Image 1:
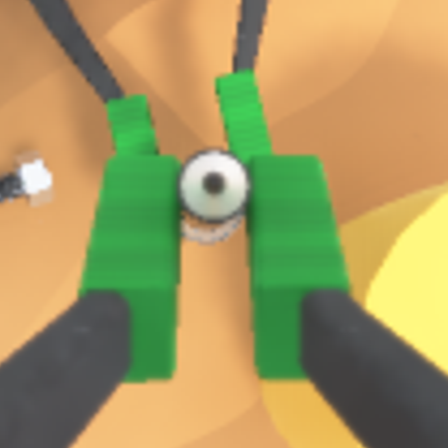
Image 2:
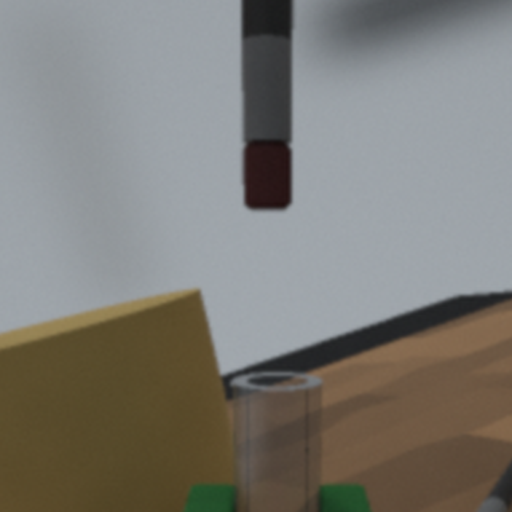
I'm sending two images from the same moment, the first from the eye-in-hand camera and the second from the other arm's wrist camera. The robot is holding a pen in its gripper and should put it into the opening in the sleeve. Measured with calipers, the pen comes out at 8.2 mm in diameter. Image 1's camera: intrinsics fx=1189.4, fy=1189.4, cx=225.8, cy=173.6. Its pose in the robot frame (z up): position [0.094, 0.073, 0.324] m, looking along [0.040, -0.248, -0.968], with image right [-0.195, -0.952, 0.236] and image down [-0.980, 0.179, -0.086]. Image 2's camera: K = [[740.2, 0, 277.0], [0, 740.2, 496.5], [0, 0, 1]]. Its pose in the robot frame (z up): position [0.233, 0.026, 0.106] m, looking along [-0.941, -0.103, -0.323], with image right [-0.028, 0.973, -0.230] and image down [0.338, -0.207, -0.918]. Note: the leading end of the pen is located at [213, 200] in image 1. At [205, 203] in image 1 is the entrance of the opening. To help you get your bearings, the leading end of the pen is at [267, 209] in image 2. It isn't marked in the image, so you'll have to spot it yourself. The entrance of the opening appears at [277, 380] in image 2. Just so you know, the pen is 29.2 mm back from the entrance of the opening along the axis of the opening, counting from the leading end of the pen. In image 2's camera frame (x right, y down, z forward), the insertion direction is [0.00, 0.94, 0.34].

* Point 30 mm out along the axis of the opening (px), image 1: [204, 200]
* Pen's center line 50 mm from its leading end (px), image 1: [214, 194]
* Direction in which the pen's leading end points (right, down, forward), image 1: [-0.01, 0.04, 1.00]
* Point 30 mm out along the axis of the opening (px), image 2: [277, 204]
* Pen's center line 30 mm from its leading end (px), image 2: [266, 3]
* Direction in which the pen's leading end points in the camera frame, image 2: [0.00, 0.94, 0.34]
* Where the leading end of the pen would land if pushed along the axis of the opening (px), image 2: [268, 380]
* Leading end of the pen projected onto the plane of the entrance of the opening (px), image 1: [213, 203]
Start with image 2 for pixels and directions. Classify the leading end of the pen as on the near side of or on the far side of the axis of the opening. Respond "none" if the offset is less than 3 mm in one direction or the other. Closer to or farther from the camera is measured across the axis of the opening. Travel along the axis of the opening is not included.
none
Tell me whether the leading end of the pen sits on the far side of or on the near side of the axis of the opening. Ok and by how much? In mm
Far side, 0.4 mm
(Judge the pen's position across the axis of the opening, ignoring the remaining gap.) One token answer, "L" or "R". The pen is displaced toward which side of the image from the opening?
L
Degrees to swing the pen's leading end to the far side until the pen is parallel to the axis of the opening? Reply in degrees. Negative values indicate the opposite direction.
0
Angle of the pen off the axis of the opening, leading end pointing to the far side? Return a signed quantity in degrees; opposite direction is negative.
0
